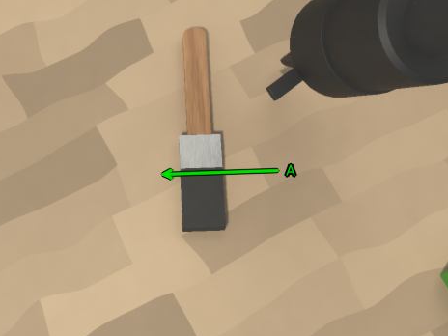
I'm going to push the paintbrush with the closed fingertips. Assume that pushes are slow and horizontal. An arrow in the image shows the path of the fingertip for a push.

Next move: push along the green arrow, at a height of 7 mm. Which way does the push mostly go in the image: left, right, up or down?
left

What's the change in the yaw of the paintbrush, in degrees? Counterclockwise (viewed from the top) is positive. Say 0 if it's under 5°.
-30
